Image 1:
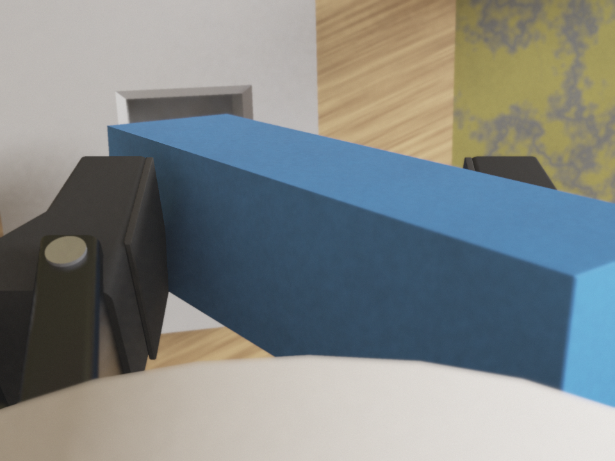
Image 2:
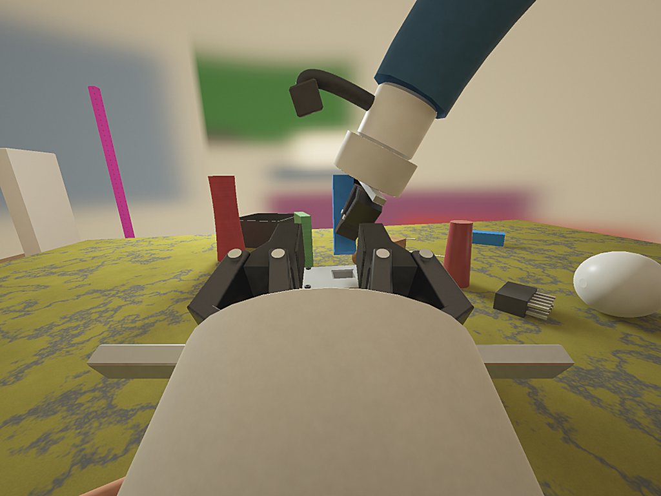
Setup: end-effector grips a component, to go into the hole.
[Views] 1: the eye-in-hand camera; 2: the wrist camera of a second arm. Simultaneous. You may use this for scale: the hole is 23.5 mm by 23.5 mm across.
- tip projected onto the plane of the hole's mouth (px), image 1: (166, 158)
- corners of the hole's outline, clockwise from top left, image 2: (332, 270), (352, 269), (356, 277), (334, 278)
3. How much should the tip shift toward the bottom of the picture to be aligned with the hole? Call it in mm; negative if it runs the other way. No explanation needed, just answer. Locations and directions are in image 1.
-0.6
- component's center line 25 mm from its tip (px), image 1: (253, 216)
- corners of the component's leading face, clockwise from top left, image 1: (106, 125), (226, 113), (228, 235), (115, 258)
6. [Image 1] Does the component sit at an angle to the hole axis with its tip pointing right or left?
left
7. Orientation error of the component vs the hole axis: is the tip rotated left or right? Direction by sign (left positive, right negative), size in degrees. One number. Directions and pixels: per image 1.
26
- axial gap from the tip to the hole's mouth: 25.4 mm
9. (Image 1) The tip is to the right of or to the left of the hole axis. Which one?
left
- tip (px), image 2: (344, 253)
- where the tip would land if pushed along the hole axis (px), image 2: (344, 275)
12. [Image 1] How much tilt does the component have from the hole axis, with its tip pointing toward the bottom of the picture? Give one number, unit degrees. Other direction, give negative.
-1
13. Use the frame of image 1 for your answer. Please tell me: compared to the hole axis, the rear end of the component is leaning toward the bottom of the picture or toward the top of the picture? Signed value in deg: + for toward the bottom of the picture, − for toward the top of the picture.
1
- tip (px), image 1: (172, 184)
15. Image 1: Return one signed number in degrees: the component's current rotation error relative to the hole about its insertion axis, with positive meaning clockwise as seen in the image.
2
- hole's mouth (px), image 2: (343, 273)
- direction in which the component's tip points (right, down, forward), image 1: [-0.62, -0.24, 0.75]
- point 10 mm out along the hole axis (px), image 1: (193, 163)
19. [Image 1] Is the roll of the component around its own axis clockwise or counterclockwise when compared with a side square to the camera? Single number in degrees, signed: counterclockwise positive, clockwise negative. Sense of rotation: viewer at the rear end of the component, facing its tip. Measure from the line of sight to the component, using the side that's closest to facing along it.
27
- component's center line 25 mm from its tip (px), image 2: (343, 230)
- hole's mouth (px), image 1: (189, 154)
